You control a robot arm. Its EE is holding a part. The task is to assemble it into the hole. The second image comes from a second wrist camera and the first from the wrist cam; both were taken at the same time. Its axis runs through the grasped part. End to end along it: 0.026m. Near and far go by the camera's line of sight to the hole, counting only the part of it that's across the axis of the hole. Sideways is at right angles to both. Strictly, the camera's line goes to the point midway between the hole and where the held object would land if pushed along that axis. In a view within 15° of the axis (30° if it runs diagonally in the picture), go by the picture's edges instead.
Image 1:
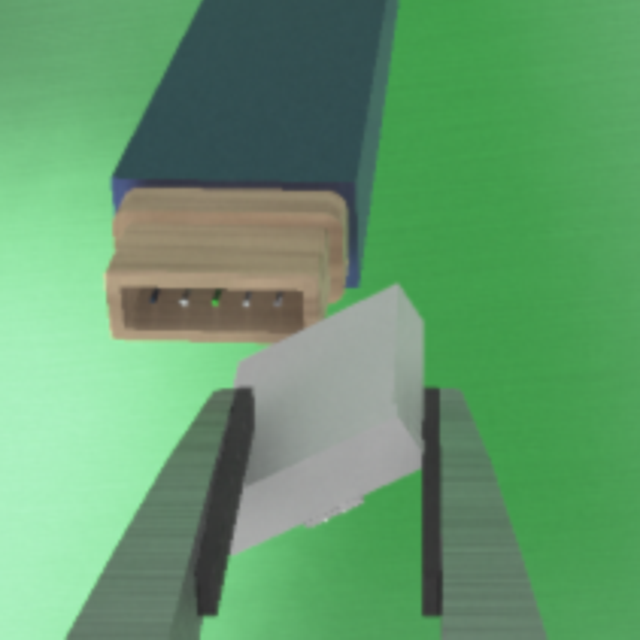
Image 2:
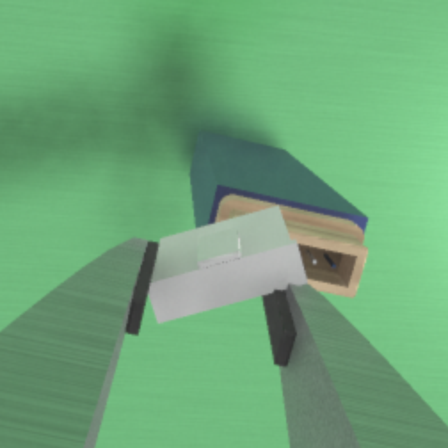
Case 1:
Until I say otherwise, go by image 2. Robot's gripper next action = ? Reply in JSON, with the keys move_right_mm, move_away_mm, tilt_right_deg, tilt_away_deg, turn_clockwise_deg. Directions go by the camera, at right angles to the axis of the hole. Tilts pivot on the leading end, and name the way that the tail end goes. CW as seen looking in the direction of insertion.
{"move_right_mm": 11.4, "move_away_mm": 11.3, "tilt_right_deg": 4, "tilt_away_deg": -2, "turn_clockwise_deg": 29}
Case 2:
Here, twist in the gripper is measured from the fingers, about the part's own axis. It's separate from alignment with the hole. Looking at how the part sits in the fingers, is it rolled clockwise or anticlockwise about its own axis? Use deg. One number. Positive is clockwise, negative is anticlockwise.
-29.3
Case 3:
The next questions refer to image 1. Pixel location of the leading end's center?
(330, 340)
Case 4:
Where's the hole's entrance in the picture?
(212, 310)
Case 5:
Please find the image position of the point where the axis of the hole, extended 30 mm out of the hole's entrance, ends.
(156, 490)
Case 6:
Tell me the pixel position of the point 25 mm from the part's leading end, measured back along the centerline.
(313, 482)
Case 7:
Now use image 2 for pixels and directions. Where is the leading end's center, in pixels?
(223, 237)
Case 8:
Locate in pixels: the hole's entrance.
(296, 259)
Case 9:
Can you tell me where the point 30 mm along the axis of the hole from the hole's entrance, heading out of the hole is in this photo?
(326, 310)
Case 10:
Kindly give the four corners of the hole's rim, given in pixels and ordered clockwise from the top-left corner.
(242, 231), (357, 256), (348, 287), (234, 263)
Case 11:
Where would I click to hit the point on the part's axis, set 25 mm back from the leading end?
(226, 282)
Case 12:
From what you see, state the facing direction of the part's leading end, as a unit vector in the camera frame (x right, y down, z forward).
[0.00, -0.29, 0.96]
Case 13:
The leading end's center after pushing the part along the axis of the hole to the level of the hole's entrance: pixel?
(222, 233)
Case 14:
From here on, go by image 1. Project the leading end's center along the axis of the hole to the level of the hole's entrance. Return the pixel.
(333, 326)
